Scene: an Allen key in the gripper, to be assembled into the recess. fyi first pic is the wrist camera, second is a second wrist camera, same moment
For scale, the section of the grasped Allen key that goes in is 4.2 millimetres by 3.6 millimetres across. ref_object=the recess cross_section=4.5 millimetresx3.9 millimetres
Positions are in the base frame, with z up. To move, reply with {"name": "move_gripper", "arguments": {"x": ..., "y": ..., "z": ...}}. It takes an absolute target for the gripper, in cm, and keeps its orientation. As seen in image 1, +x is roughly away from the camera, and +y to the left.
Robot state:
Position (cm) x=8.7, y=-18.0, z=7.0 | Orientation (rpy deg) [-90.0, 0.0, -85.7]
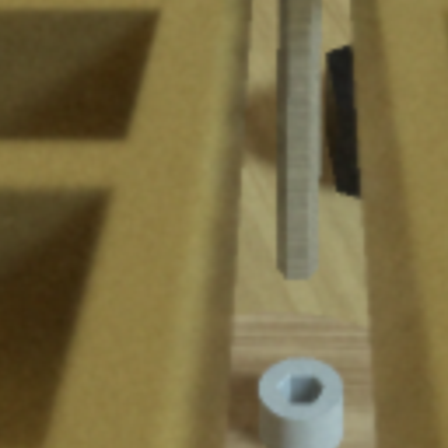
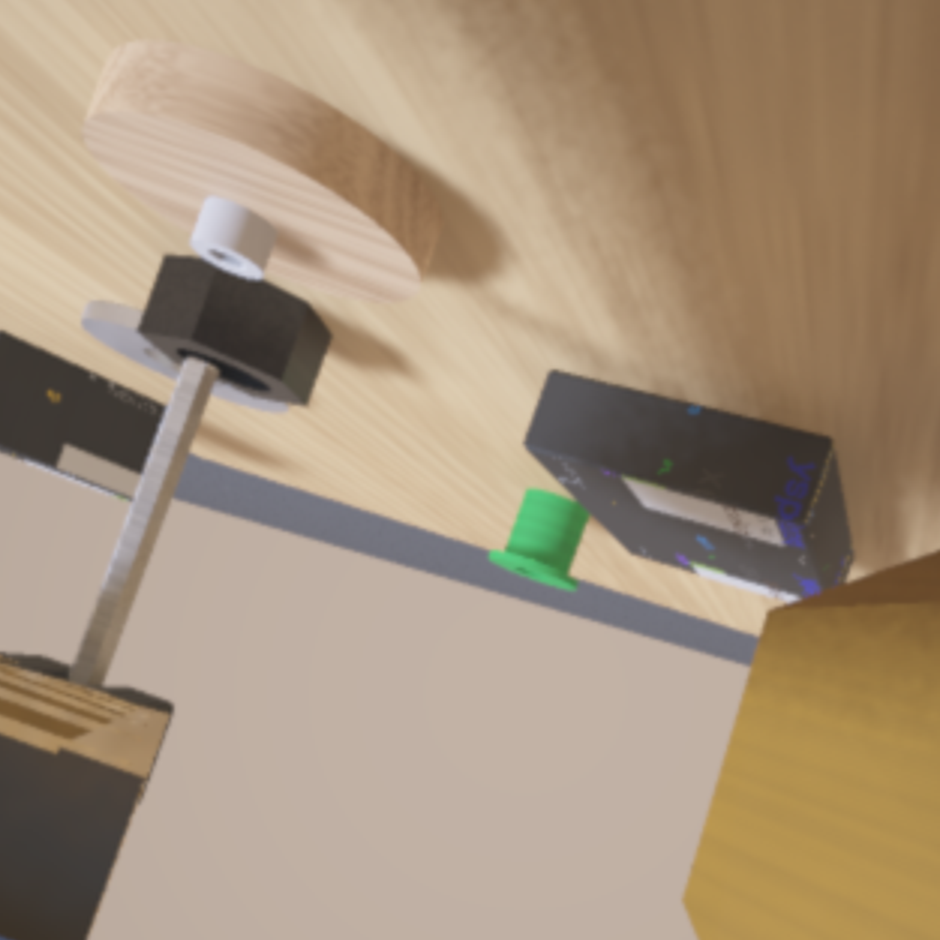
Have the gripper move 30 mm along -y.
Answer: {"name": "move_gripper", "arguments": {"x": 8.7, "y": -21.0, "z": 7.0}}
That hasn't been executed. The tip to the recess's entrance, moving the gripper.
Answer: {"name": "move_gripper", "arguments": {"x": 8.4, "y": -18.1, "z": 5.8}}
